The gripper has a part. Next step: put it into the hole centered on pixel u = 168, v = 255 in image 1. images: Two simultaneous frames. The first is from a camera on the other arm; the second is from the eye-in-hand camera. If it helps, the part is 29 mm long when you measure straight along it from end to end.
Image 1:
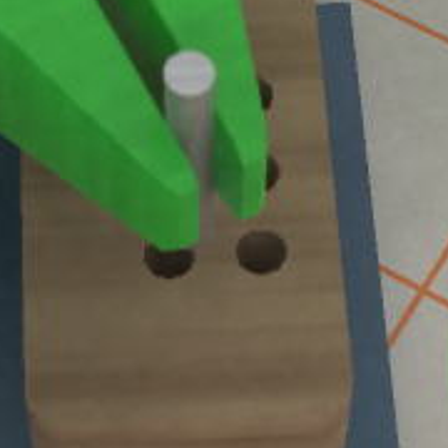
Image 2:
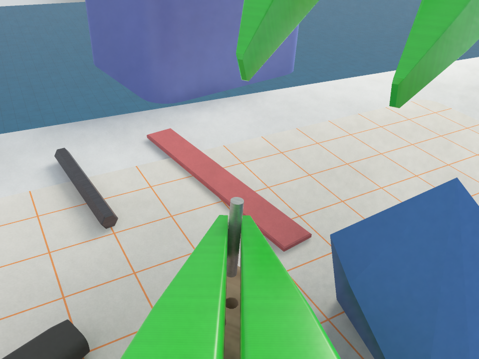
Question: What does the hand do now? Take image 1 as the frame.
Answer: Tilt the part's back end 3 deg further from the camera, pivoting on its bottom. Move the part 2.2 mm to the left and 2.9 mm further from the camera. Then push it straight in.
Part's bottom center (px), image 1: [191, 229]
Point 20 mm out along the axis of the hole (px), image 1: [166, 151]
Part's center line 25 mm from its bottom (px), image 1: [189, 99]
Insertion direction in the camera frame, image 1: [0.03, 0.54, 0.84]
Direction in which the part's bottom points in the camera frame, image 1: [0.04, 0.50, 0.87]
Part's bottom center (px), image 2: [230, 273]
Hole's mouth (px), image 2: [231, 302]
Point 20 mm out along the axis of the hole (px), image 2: [233, 260]
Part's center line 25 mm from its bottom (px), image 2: [236, 212]
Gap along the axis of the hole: 10.7 mm
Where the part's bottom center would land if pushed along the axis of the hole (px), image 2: [229, 294]
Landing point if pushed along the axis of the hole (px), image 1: [192, 282]
